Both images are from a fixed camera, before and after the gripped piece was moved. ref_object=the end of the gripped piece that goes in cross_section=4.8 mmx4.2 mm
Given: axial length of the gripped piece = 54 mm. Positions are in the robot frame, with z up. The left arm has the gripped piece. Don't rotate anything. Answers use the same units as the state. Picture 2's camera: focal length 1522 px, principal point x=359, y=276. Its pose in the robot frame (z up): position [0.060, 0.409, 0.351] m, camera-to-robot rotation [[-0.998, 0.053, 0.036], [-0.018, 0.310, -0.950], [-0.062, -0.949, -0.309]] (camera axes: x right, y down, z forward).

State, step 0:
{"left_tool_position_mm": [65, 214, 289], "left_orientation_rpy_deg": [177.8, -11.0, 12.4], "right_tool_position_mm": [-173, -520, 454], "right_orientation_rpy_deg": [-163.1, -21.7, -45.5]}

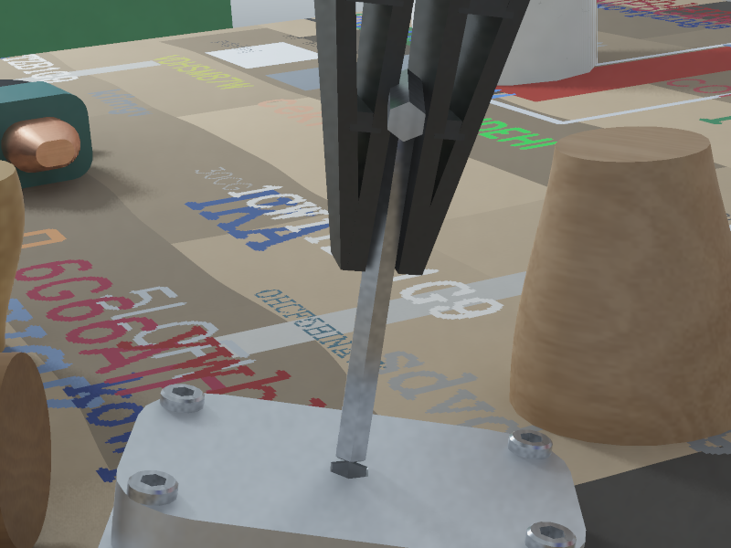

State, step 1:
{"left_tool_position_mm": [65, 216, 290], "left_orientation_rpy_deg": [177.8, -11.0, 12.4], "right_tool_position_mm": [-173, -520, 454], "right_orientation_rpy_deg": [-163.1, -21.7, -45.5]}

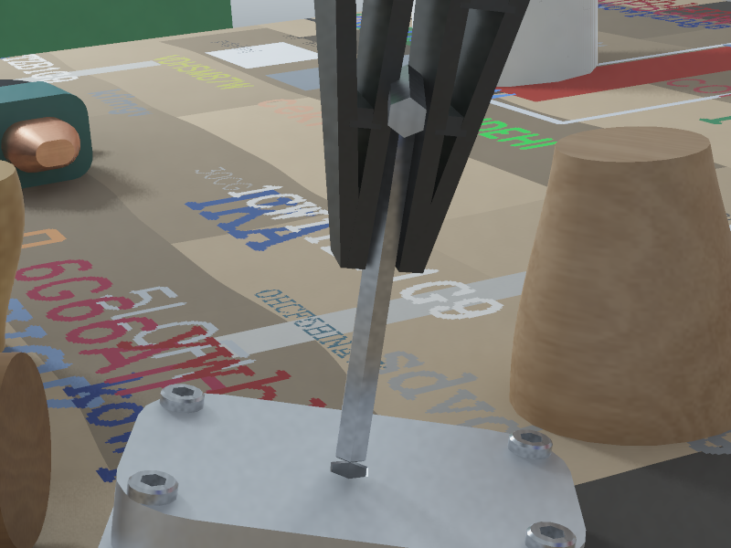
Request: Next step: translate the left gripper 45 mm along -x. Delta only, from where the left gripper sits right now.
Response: [-45, 0, 0]

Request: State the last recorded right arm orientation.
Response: [-163.1, -21.7, -45.5]
